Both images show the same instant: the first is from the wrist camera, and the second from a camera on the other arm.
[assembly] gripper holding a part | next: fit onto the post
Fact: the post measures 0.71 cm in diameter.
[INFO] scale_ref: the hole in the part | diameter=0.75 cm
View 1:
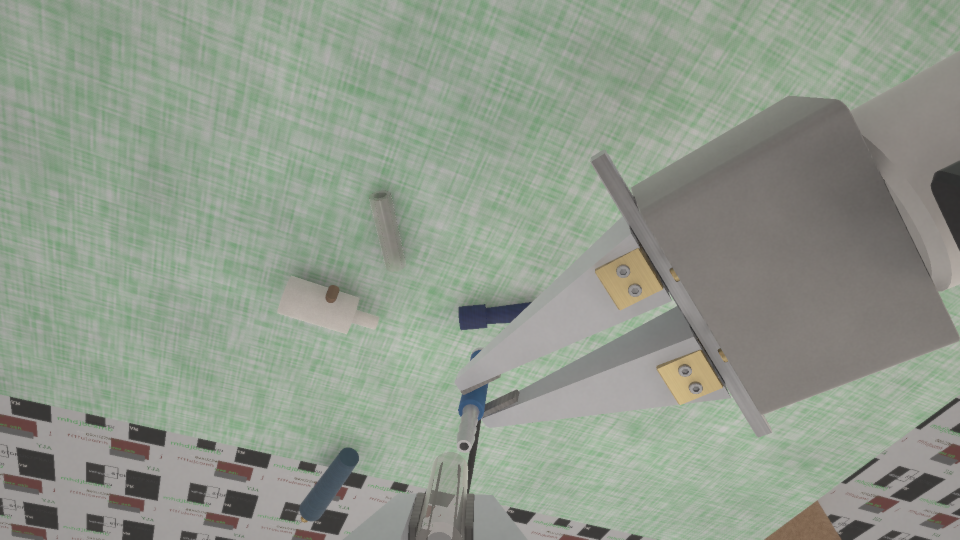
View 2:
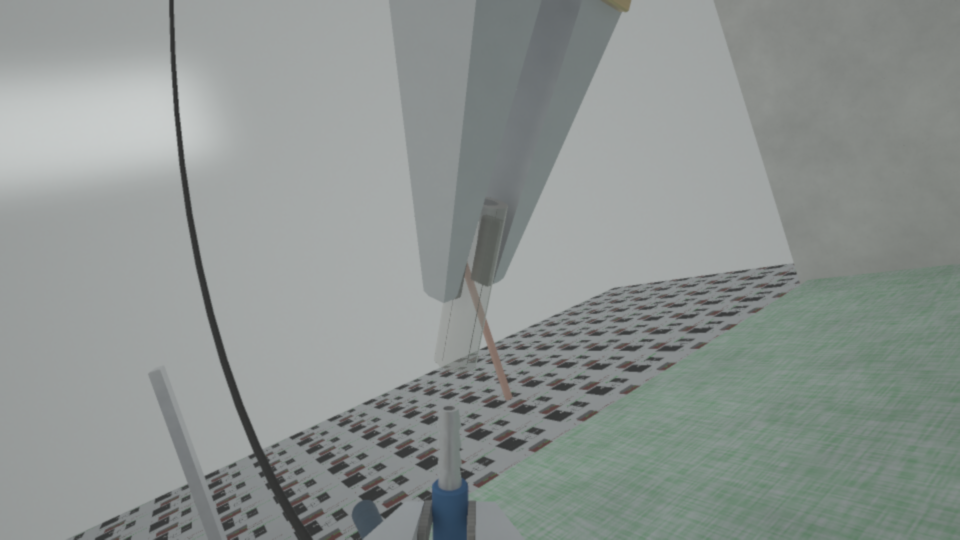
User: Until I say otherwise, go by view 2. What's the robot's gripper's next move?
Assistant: Swing the part's rear end 9.5 degrees to the left and 13.9 degrees further from the camera, pivoting on its leading end. Move the part 2 mm to the left and 3 mm nearer to the camera. Then slide it straight on.
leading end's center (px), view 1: (450, 469)
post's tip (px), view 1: (464, 446)
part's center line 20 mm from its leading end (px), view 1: (446, 495)
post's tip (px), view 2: (449, 408)
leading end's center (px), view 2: (455, 360)
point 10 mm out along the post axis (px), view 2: (448, 375)
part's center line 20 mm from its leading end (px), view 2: (466, 299)
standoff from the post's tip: 13 mm
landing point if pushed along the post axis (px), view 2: (455, 404)
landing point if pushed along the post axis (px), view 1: (455, 446)
